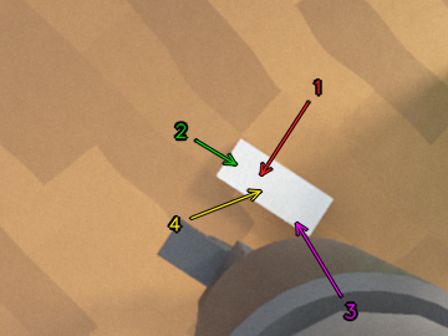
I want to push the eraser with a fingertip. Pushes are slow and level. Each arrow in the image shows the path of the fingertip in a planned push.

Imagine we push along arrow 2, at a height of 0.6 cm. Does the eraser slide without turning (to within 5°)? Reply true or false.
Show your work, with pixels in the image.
The push goes from (195, 140) to (235, 164).
In the image, it goes mostly right.
The center of mass is at (273, 187).
The push's line passes through the center of mass.
Pushing right, through the center of mass, slides it with almost no turn.
Answer: true
